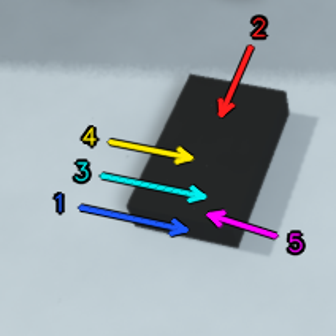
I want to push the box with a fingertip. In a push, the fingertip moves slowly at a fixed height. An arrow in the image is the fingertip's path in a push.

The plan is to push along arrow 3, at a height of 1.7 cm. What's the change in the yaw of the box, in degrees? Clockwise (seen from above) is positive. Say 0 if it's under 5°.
-33
